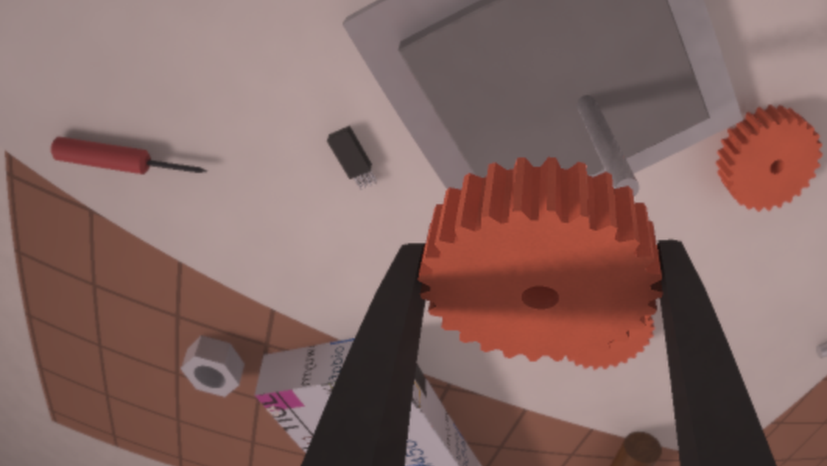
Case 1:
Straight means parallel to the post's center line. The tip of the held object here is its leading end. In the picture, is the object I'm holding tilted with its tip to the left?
No

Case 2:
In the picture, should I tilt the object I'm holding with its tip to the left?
Yes

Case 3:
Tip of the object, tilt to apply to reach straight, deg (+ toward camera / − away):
-5°

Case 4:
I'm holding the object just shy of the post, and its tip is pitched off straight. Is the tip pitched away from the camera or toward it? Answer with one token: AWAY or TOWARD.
TOWARD

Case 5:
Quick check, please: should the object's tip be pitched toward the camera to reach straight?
No

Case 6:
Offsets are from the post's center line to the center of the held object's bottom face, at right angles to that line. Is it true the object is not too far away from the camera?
Yes

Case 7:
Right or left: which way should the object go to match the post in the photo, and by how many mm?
Right, 27.1 mm
